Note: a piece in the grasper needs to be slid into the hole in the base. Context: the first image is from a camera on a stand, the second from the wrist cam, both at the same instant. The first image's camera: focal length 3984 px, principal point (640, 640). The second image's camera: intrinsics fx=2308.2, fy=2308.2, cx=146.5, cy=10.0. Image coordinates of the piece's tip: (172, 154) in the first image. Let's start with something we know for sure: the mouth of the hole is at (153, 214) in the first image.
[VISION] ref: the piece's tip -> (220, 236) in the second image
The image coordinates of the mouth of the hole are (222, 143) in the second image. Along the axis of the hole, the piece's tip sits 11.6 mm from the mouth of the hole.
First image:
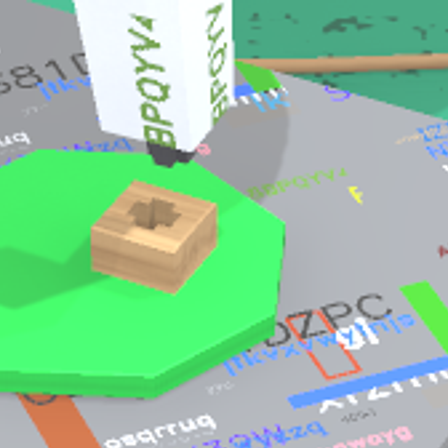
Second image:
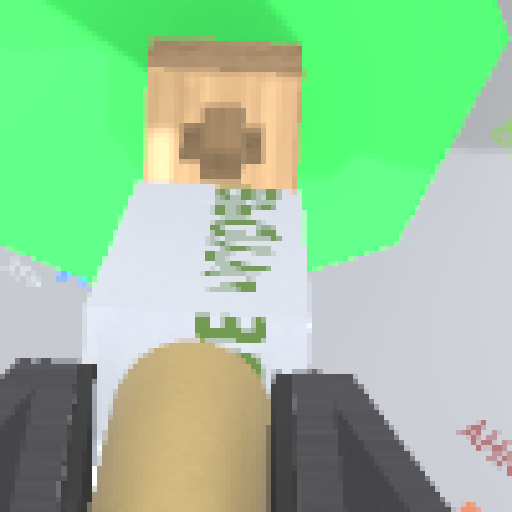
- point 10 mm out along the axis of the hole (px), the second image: (221, 191)
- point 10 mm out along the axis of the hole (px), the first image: (151, 157)
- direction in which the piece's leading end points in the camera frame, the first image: [0.01, 0.73, 0.69]
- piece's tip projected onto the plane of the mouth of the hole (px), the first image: (174, 220)

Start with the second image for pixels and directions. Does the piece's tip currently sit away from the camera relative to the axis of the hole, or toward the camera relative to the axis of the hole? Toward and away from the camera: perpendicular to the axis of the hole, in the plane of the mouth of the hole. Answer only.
away

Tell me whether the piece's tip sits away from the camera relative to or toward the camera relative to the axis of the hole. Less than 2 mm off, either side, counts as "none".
away
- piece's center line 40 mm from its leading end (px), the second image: (186, 465)
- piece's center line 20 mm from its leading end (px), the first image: (159, 39)

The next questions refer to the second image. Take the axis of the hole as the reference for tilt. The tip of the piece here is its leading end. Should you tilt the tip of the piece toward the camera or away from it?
toward

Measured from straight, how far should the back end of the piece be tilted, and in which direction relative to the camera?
3°, away from the camera
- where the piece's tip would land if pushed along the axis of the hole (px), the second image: (221, 179)

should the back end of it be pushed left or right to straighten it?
right

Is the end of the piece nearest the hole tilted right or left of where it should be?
right
